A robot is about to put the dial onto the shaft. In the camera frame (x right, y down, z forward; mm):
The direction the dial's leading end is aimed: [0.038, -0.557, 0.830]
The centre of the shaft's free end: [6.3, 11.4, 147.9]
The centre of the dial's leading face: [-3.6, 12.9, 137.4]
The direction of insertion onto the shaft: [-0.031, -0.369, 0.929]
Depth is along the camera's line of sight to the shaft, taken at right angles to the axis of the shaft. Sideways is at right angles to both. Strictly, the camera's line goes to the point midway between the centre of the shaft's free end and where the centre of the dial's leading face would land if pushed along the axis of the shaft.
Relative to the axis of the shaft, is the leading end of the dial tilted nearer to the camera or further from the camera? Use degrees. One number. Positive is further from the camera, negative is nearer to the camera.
-12
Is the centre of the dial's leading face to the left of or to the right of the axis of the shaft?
left
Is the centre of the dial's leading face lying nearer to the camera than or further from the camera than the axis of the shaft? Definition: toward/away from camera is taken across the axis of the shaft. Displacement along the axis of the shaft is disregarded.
nearer
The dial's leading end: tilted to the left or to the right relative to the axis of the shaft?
right
